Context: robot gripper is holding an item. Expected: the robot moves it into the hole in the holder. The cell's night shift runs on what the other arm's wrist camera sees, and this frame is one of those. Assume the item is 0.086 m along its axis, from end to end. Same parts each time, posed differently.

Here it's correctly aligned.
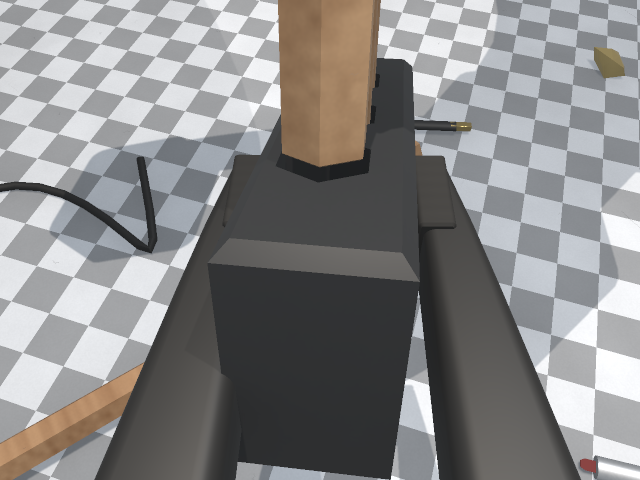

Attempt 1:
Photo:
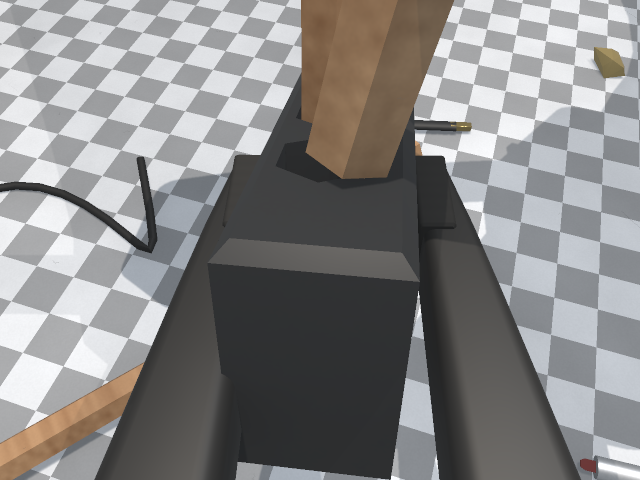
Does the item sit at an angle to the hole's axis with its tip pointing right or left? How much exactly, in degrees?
12 degrees left

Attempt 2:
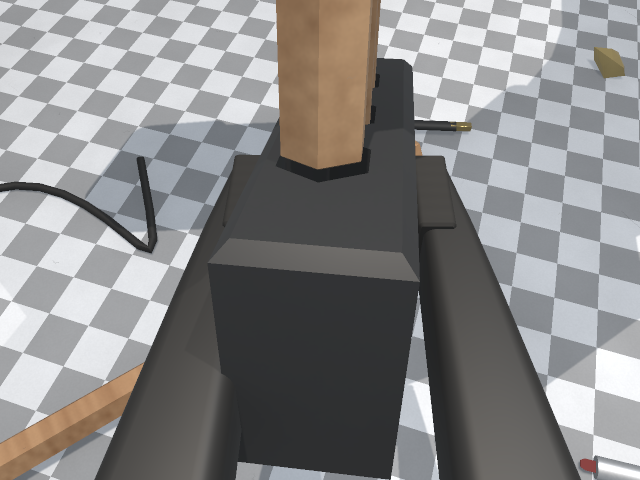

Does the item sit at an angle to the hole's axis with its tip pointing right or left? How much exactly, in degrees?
0 degrees

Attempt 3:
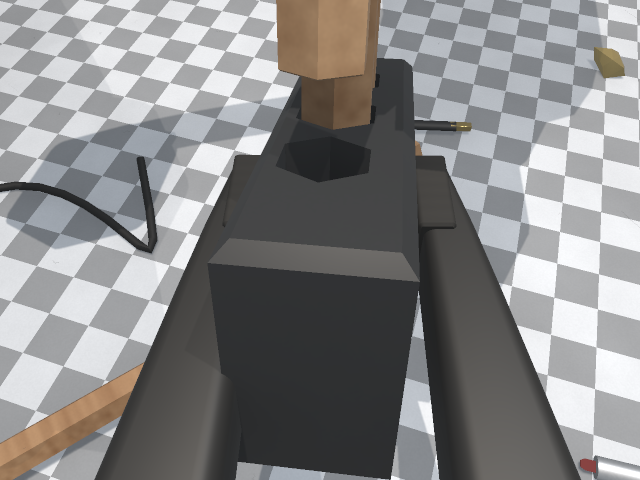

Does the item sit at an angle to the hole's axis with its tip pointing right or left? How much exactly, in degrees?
0 degrees

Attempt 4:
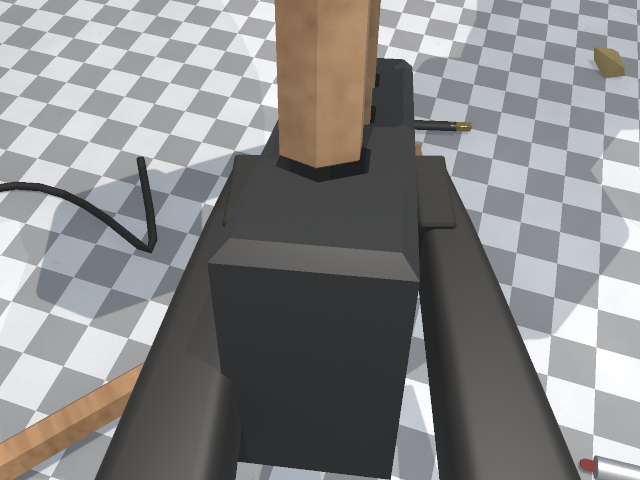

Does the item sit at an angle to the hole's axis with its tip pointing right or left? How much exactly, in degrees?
0 degrees

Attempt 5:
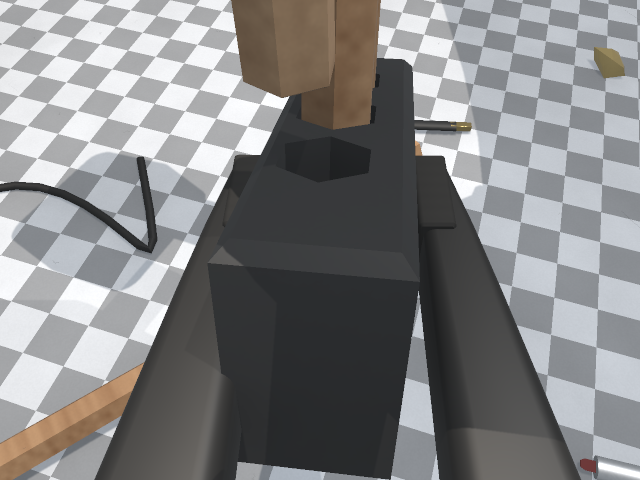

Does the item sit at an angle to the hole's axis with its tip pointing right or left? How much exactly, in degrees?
3 degrees right

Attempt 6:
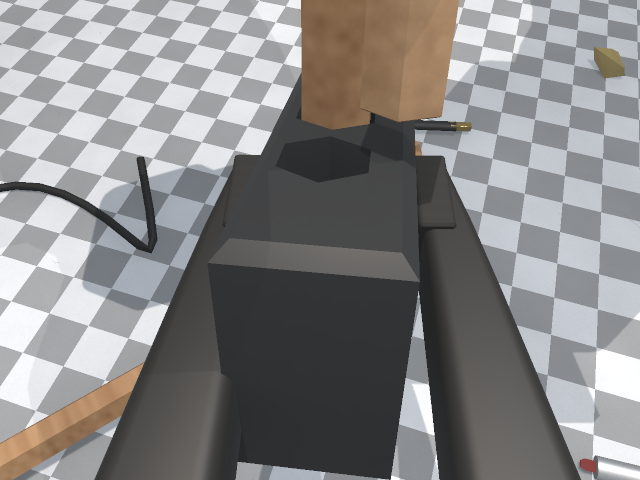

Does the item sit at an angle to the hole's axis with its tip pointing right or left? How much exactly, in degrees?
0 degrees

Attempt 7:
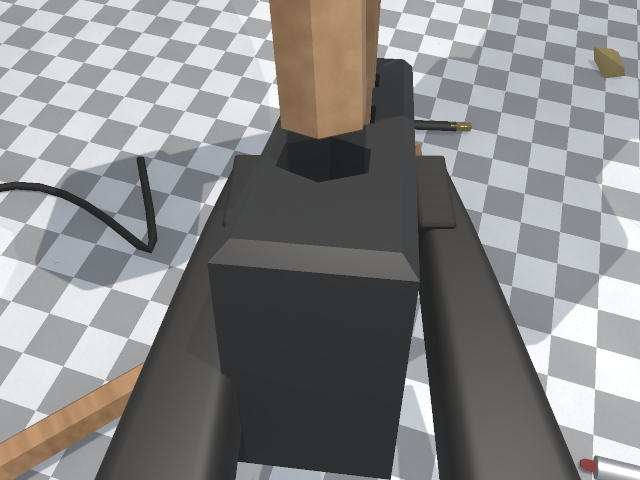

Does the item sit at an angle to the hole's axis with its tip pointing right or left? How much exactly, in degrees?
4 degrees right
